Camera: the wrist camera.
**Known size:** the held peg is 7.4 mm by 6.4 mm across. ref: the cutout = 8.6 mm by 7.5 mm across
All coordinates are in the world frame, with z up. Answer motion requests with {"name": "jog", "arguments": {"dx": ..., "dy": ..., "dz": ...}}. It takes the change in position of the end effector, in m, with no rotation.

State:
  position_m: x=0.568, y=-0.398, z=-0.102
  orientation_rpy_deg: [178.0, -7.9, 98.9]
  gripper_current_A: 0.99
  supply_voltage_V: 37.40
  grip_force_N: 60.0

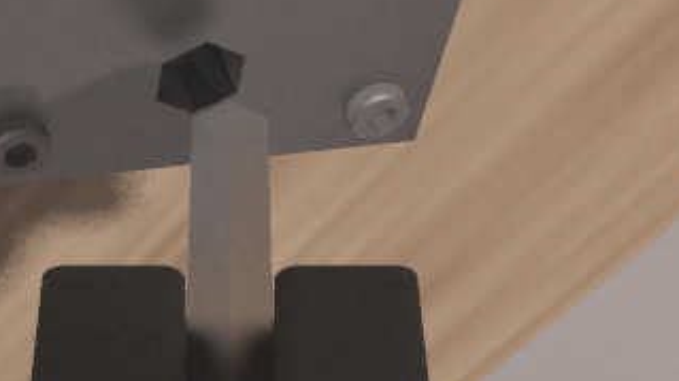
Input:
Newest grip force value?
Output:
60.0 N

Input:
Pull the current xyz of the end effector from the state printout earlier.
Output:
x=0.568, y=-0.398, z=-0.102
